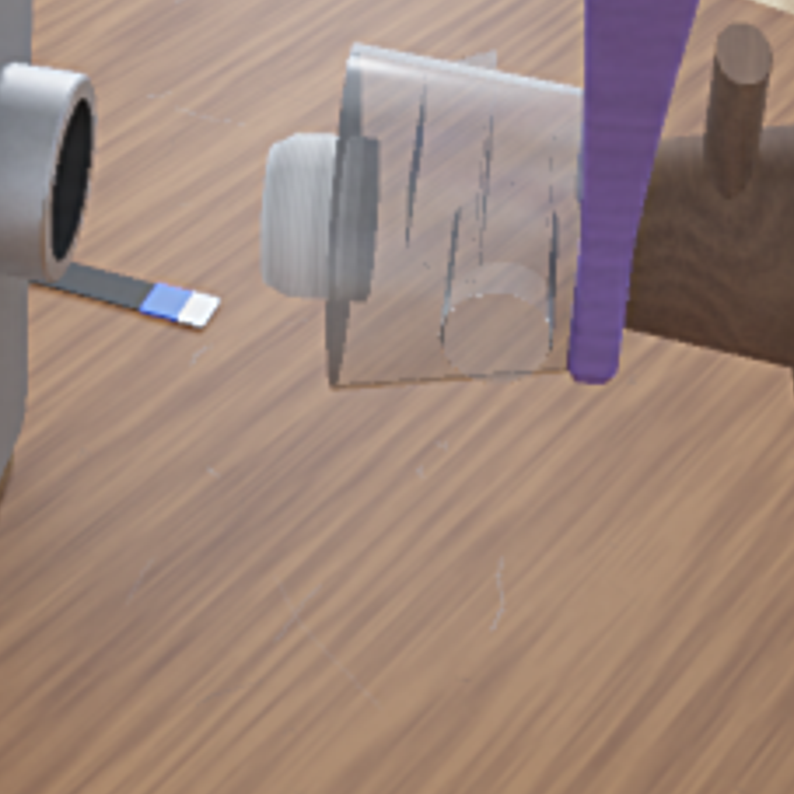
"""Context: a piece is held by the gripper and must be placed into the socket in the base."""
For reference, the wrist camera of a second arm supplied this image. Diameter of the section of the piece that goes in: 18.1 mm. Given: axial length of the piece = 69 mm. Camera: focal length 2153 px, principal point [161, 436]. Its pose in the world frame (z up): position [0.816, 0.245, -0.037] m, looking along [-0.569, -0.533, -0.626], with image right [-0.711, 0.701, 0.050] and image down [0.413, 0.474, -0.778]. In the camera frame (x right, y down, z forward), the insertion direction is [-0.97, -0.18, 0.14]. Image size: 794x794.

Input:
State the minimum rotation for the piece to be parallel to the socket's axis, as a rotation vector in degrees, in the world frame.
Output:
[-4, -3, -3]
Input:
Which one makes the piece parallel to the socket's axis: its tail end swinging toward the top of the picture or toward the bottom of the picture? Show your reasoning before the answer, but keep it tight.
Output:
Leading end at [269, 214]
50 mm back along its center line: [732, 241]
If it were straight, that would be at [725, 290]
The difference has a component of 49.7 px toward the top of the picture
At about 9.39 px/mm, that's 49.7 / 9.39 = 5.3 mm
Its tail end leans asin(5.3 / 50) = 6° that way, so its leading end points toward the bottom of the picture
=> Down
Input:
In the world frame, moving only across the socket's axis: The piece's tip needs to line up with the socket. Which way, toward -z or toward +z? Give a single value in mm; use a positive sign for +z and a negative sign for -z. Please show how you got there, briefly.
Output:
Move toward the bottom of the picture ≈ -0.1 mm, along [0.46, 0.29, -0.84]
Move away from the viewer ≈ -0.1 mm, along [-0.71, -0.45, -0.54]
z: -0.1 × -0.84 + -0.1 × -0.54 = 0.1 mm
=> 0.1
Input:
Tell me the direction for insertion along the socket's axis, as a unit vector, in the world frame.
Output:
[0.54, -0.84, 0.00]
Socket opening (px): [71, 180]
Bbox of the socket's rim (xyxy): [50, 98, 92, 261]
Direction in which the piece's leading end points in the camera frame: [-0.98, -0.07, 0.16]
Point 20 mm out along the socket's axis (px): [246, 209]
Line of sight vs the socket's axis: 78 deg
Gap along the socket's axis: 22.6 mm
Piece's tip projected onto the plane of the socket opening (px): [71, 181]
